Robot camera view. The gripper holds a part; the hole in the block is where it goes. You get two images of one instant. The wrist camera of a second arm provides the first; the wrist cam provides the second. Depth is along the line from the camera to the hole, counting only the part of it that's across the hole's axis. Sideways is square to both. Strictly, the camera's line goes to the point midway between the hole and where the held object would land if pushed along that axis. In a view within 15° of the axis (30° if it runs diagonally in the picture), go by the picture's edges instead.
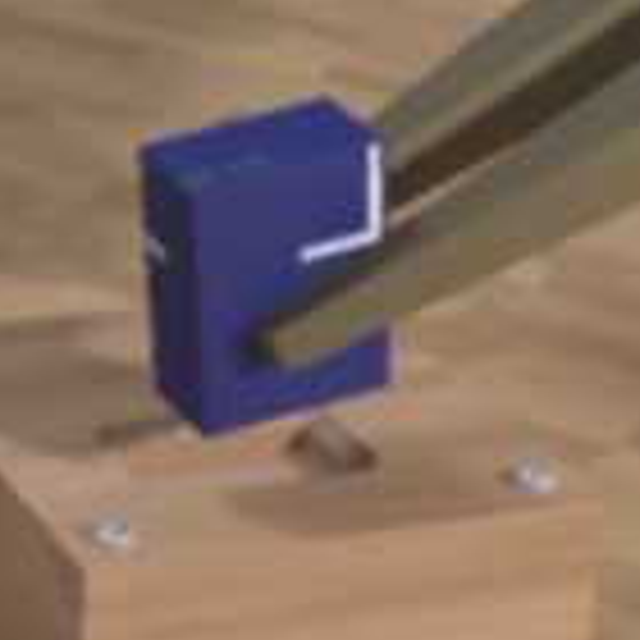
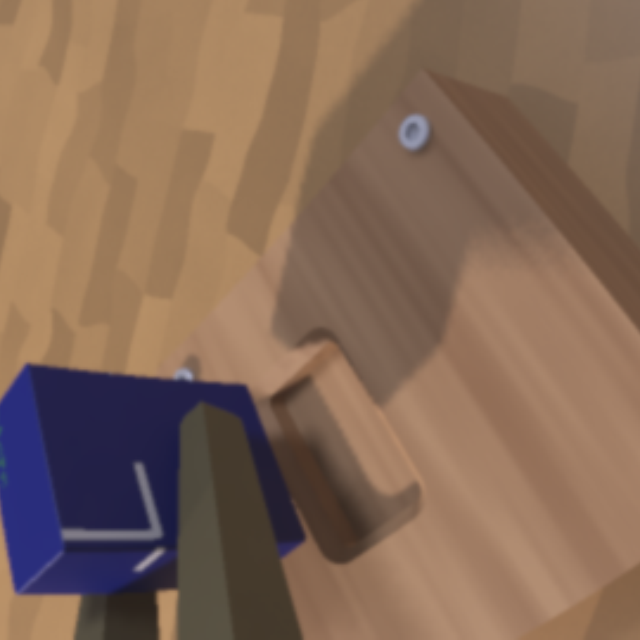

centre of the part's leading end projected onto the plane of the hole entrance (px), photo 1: (264, 469)
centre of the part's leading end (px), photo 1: (271, 387)
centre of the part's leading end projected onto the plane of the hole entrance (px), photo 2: (301, 473)

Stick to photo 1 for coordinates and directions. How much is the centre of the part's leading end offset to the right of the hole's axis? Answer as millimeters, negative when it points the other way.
3.1
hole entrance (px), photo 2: (329, 447)

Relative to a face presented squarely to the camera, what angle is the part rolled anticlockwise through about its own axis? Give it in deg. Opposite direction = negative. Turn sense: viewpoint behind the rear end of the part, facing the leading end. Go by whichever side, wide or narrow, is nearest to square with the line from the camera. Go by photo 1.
25.6
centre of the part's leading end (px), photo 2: (246, 483)
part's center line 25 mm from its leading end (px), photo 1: (262, 172)

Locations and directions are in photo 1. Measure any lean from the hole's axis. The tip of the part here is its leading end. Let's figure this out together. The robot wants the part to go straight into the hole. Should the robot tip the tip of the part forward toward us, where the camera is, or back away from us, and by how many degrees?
Forward toward us, 6.6 degrees.

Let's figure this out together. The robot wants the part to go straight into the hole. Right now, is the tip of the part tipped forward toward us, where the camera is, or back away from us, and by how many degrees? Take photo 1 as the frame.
Back away from us, 6.6 degrees.
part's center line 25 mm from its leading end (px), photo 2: (49, 480)

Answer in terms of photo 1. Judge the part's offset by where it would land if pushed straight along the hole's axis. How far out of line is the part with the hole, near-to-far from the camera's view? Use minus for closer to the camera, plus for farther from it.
-5.1 mm

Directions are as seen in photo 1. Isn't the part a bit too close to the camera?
Yes
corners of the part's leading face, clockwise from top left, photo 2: (246, 381), (308, 539), (245, 585), (194, 435)

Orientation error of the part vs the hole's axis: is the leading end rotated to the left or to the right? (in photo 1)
right

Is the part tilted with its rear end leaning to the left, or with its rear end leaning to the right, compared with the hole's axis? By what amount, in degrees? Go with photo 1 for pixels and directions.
left, 6.4°
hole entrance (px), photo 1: (236, 446)
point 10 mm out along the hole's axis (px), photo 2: (272, 456)
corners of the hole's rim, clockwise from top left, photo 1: (110, 432), (305, 407), (365, 461), (163, 488)
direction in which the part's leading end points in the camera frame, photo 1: [0.10, 0.86, 0.50]

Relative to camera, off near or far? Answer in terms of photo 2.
Far

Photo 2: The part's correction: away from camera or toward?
Toward the camera.
